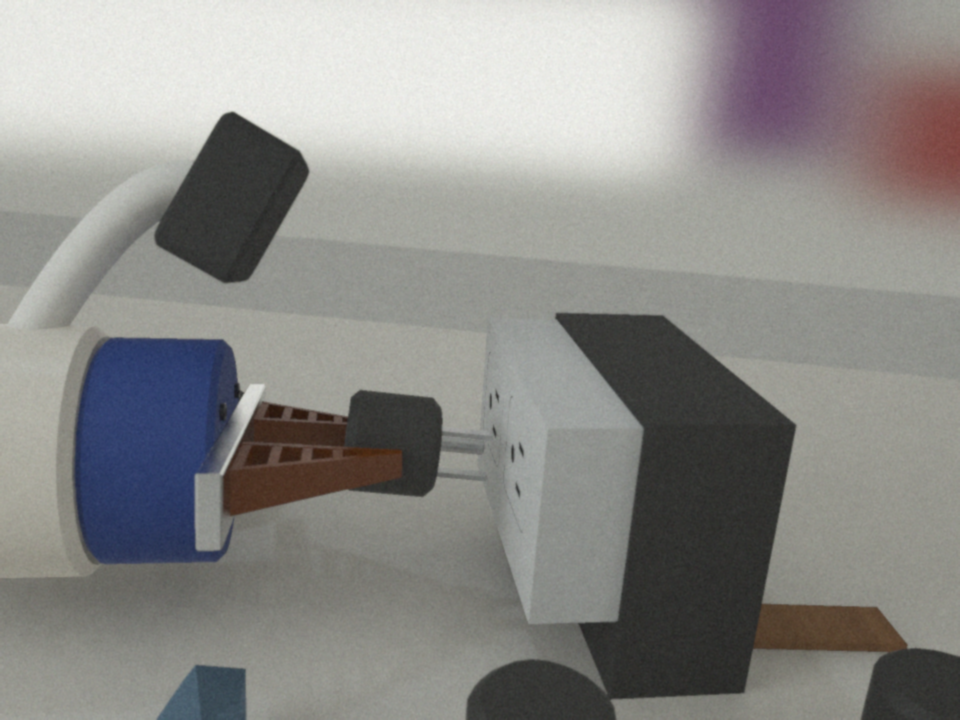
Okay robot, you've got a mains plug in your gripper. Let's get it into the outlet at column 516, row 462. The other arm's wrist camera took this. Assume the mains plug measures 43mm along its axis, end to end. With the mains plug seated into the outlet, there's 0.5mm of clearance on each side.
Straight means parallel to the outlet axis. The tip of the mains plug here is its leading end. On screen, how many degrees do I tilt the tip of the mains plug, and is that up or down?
5.5°, up
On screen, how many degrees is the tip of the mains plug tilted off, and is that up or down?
5.5°, down
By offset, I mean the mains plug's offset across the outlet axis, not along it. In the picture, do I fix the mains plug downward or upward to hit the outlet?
Fix it downward in the picture.
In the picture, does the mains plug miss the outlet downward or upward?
It misses upward in the picture.
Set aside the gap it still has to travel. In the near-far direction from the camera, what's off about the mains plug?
It's too far from the camera.
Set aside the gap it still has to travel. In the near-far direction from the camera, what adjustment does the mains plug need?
Move it nearer the camera.
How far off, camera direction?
18 mm too far from the camera.
